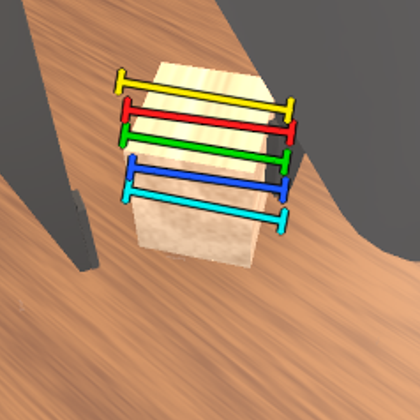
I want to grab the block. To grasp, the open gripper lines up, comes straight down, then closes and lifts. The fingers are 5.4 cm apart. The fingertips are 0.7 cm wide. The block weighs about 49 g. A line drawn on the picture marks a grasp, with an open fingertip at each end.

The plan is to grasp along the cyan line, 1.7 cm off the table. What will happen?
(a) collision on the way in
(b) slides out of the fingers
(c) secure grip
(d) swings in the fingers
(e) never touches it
c
